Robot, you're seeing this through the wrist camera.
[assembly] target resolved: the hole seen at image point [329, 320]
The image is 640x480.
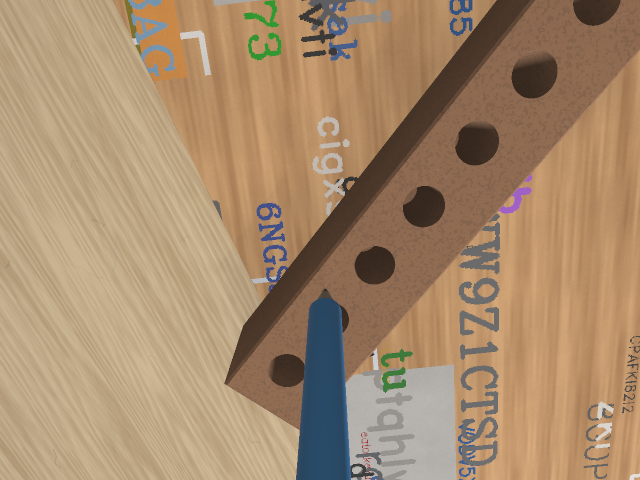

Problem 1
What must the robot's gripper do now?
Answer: Swing the held piece's tail end 3° to the right and 6° toward the viewer, pivoting on its leading end. Shift the held piece 13.7 mm away from the viewer. Then slide it straight in.
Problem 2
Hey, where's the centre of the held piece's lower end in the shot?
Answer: [325, 289]
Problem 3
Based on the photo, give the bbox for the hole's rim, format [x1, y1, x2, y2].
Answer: [309, 302, 348, 337]
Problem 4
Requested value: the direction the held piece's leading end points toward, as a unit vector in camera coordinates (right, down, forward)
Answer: [0.02, -0.37, 0.93]
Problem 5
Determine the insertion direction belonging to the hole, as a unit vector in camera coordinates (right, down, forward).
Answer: [-0.01, -0.27, 0.96]
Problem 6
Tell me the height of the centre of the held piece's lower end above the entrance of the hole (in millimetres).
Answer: 3.3 mm
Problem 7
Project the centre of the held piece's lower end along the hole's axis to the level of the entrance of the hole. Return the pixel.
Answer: [325, 286]
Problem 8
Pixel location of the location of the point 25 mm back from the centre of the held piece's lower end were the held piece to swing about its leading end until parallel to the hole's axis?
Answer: [328, 322]
